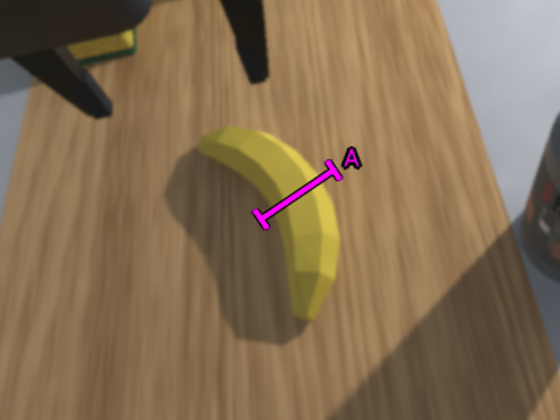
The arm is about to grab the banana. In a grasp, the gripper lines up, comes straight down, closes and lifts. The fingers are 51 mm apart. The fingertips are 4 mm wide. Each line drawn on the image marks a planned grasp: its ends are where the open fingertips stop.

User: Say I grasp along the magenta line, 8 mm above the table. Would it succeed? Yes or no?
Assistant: Yes
